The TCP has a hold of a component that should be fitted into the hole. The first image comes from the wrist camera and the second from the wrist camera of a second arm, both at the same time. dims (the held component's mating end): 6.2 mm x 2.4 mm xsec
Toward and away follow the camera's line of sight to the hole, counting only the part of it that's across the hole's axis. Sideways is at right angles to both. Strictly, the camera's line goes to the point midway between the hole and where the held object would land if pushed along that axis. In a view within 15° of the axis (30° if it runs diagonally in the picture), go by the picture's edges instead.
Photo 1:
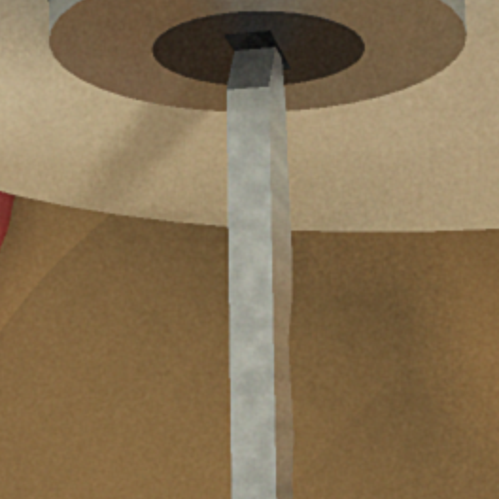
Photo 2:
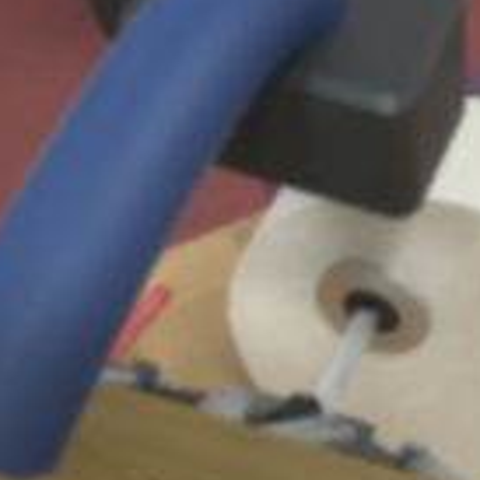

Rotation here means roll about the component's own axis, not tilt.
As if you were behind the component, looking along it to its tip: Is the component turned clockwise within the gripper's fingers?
No
